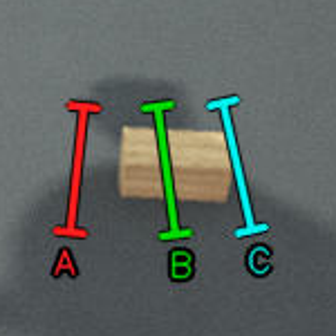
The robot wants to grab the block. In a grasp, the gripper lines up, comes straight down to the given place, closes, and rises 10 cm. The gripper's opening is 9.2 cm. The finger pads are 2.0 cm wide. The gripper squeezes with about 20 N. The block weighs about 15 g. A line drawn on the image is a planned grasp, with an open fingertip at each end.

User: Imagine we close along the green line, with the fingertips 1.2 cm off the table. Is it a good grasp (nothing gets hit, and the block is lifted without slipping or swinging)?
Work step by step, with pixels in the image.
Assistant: Open fingertips: (175, 234) and (157, 106)
Way in: clear.
The fingers overlap it by 0.7 cm from their tips.
Width at the pads: 2.6 cm
Once gripped, the pads press on it head-on.
Weight: about 15 g
Center of mass: (174, 164), 0.4 cm horizontally from the middle of where it's gripped
The pads can hold that.
Answer: Yes.
